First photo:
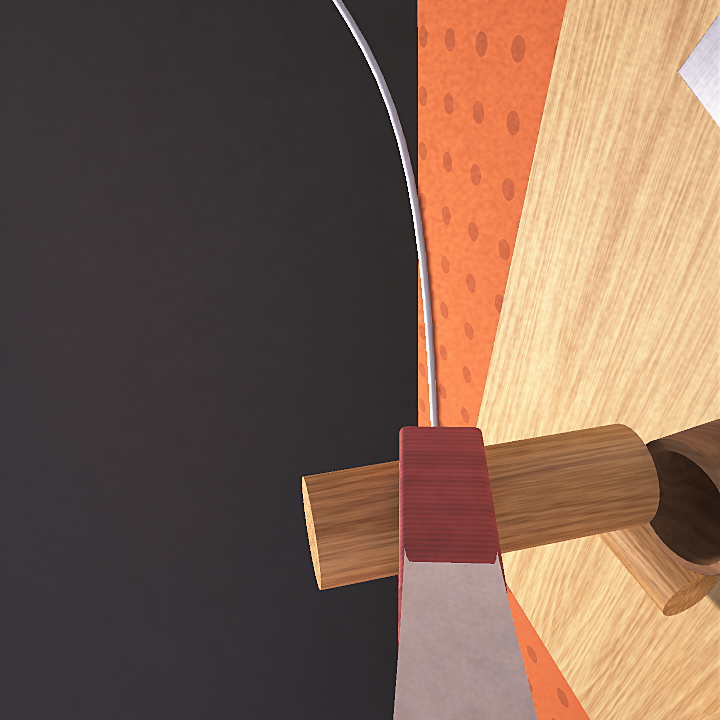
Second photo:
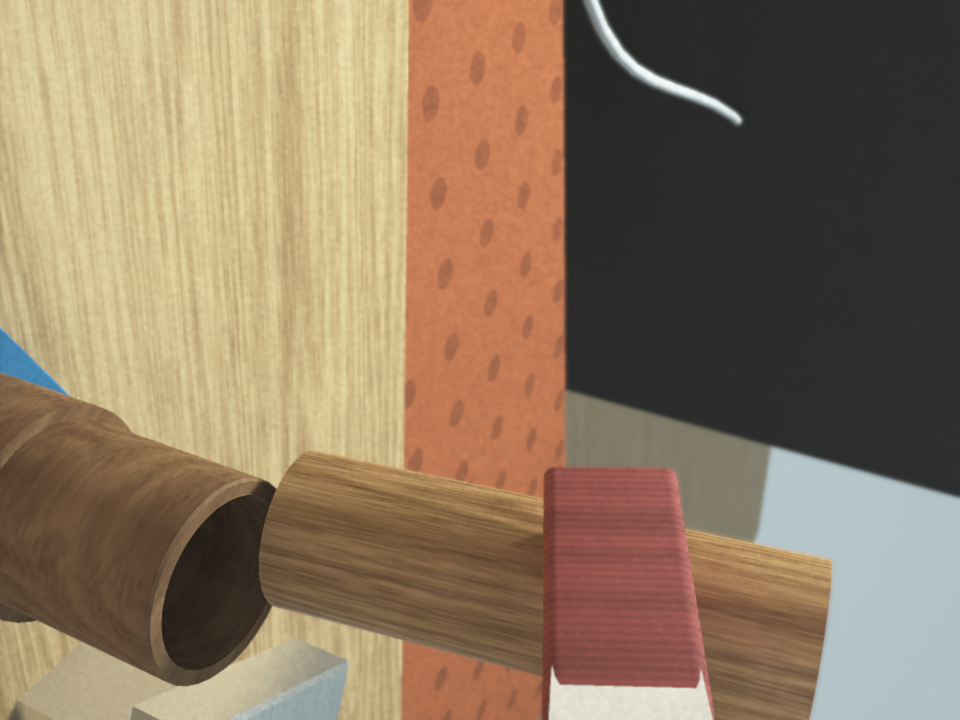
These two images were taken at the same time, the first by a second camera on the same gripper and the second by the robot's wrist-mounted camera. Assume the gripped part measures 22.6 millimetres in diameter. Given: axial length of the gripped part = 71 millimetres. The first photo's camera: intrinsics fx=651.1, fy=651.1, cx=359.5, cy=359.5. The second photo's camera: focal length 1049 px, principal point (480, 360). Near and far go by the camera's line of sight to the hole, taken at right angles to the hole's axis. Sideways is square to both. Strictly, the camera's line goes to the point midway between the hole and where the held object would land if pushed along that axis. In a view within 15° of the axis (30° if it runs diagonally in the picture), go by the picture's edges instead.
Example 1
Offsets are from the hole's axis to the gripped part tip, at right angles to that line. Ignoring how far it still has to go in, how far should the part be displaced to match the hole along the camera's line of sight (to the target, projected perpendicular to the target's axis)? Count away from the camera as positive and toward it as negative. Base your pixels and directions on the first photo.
-8 mm
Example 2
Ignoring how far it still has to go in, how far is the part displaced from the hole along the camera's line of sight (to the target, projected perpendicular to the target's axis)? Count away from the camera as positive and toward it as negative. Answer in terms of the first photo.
+8 mm
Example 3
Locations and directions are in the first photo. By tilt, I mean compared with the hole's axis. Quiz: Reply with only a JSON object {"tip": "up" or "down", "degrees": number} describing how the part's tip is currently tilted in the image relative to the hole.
{"tip": "down", "degrees": 8}
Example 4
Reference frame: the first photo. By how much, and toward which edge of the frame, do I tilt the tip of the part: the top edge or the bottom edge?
8° toward the top edge
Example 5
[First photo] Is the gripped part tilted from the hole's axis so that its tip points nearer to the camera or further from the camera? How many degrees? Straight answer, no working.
nearer, 5°
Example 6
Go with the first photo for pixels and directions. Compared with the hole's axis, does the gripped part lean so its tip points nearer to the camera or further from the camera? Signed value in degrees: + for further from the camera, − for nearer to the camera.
-5
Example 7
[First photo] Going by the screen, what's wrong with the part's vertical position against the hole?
It's high
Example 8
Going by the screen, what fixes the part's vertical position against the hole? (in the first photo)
Bring it lower
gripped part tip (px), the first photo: (626, 473)
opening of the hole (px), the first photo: (680, 507)
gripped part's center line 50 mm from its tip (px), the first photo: (411, 513)
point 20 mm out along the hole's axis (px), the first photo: (602, 536)
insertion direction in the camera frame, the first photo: [0.93, -0.23, 0.30]
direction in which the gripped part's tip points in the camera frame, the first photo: [0.97, -0.14, 0.18]
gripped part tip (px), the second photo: (298, 528)
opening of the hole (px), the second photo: (226, 582)
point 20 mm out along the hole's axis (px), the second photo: (349, 633)
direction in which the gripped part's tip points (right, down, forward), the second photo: [-0.95, -0.17, 0.28]
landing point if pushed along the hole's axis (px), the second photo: (282, 522)
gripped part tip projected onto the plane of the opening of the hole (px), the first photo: (637, 470)
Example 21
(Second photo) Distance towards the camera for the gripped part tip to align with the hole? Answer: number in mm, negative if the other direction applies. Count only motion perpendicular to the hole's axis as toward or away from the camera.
7
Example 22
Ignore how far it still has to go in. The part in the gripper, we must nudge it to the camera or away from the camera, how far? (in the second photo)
To the camera, 7 mm.
